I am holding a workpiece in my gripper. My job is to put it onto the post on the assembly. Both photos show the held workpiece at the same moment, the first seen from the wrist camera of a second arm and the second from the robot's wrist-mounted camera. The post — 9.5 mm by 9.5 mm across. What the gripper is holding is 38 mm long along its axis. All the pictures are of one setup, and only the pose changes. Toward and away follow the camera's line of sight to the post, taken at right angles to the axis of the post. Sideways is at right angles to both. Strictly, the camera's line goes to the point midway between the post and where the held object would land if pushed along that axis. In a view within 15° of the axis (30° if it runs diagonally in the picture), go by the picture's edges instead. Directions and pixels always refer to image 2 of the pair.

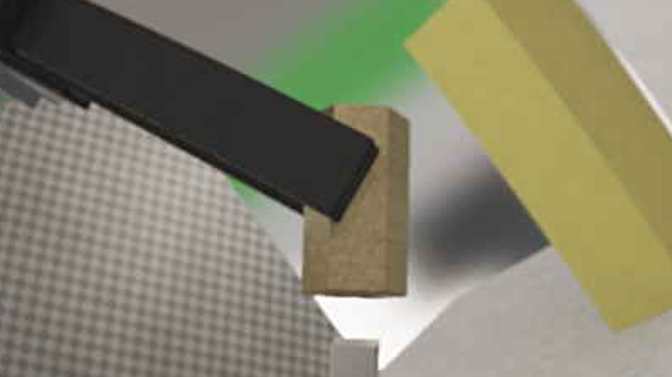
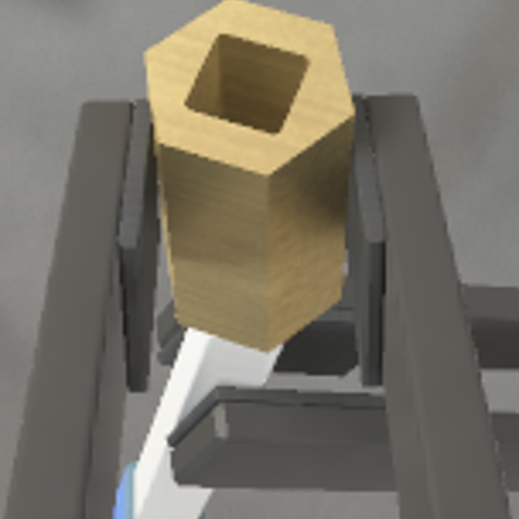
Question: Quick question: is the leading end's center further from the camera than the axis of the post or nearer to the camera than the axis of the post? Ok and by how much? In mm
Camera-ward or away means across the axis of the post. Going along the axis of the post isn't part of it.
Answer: nearer, 1.1 mm
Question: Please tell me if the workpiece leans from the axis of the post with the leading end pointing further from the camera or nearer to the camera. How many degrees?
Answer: further, 5°
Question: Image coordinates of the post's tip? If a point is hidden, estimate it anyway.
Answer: (246, 306)
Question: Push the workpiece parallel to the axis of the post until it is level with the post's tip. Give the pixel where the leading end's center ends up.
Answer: (236, 310)
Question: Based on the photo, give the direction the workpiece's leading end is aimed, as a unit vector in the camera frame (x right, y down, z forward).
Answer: [0.04, 0.69, 0.73]

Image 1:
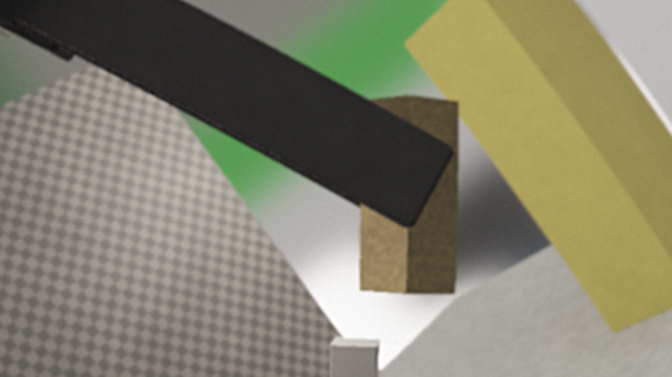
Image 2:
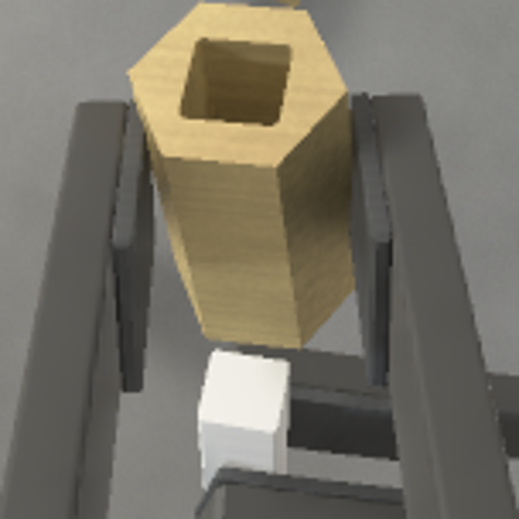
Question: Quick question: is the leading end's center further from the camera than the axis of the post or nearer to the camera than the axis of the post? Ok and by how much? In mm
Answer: further, 10.0 mm
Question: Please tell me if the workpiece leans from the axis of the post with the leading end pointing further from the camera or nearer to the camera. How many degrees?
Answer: nearer, 1°
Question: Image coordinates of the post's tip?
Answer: (243, 390)
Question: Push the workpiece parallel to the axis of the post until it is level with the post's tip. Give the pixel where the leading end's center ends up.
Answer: (267, 316)
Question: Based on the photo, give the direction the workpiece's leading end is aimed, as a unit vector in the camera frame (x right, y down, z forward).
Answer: [0.12, 0.69, 0.71]

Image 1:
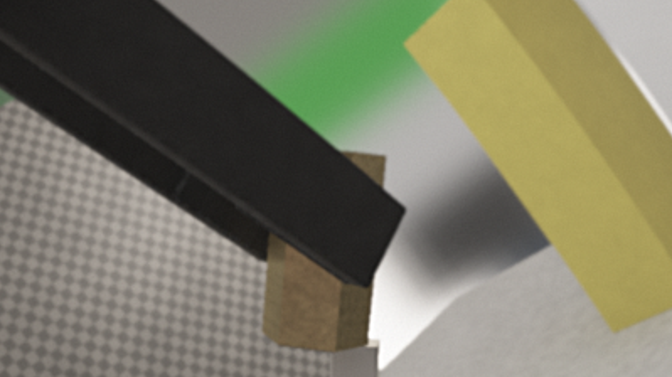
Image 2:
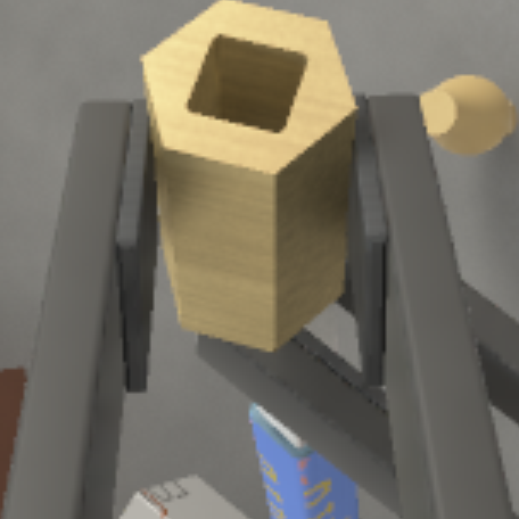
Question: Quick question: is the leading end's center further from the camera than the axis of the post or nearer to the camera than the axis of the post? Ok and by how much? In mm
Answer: nearer, 8.3 mm
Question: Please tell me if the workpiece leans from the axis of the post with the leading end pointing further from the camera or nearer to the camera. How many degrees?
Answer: nearer, 2°
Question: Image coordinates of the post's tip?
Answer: (273, 210)
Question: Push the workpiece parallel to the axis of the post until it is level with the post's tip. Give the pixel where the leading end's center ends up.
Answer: (252, 276)
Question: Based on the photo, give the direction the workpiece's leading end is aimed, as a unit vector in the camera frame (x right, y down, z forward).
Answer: [0.04, 0.69, 0.73]

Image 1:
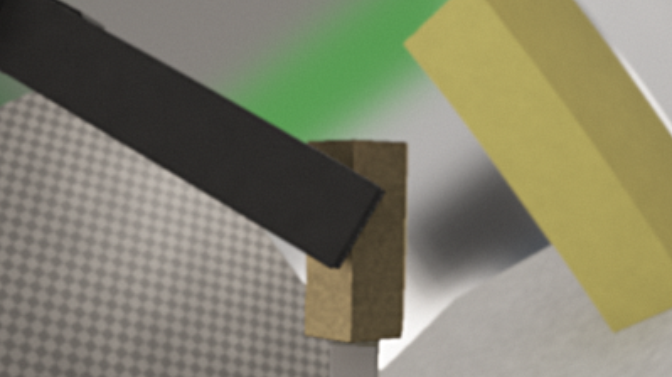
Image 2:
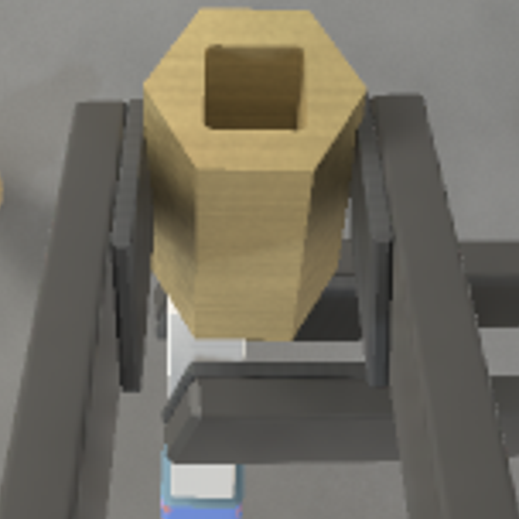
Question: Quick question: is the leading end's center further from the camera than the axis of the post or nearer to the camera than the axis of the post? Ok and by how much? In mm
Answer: further, 0.5 mm
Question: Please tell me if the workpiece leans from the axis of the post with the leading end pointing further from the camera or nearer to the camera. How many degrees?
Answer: 0°
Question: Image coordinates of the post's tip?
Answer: (208, 280)
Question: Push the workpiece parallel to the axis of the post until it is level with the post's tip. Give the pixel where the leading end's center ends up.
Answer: (242, 278)
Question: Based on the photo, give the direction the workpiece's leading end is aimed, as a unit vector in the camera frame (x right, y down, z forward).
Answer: [0.00, 0.67, 0.75]

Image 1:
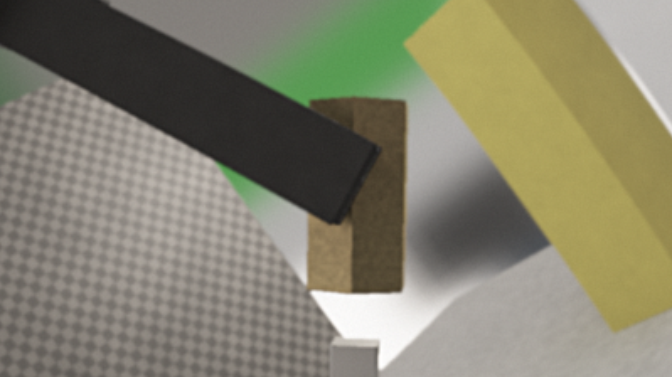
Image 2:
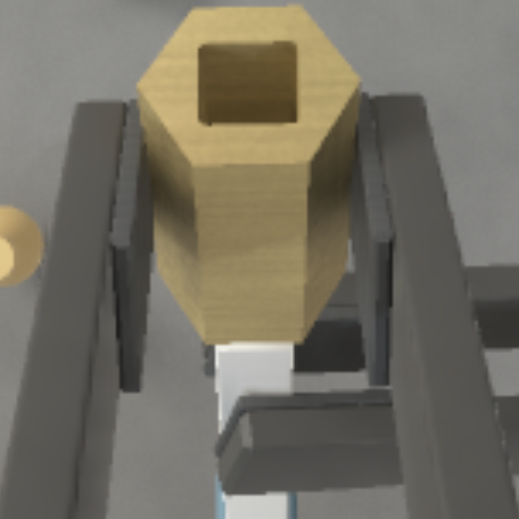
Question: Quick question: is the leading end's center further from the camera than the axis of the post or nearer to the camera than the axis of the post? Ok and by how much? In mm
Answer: 0.0 mm
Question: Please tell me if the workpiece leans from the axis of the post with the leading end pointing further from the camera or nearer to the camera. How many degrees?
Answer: 0°
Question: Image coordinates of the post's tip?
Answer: (253, 315)
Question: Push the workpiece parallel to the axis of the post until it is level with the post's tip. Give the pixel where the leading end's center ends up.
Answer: (253, 315)
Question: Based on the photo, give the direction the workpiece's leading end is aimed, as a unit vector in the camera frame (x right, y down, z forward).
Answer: [0.04, 0.69, 0.73]
